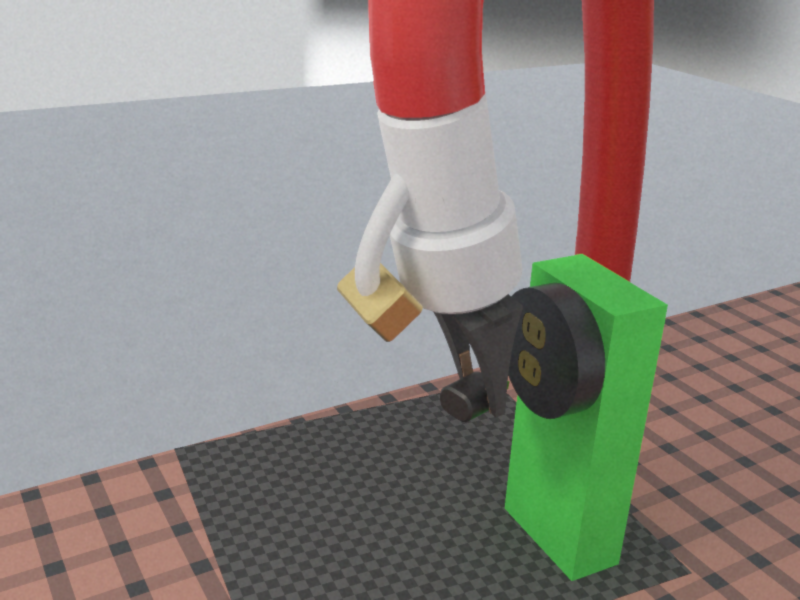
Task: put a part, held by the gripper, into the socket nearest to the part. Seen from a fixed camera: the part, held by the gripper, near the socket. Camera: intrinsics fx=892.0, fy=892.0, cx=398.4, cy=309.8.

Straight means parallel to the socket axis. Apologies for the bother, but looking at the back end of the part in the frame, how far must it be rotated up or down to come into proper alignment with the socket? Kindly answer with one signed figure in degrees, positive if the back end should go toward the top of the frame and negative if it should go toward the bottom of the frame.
+10.0°
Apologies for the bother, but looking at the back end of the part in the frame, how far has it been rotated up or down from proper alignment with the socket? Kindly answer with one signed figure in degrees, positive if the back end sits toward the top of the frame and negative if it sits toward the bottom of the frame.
-10.0°
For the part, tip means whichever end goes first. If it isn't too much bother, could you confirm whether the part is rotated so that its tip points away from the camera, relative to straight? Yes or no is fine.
Yes
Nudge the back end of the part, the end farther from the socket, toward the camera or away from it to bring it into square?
Away from it
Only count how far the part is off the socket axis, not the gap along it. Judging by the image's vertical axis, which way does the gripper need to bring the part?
Up
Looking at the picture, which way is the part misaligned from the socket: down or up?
Down
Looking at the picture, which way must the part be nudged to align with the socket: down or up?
Up
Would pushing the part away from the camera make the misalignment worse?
Yes
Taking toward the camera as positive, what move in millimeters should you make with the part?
2.7 mm
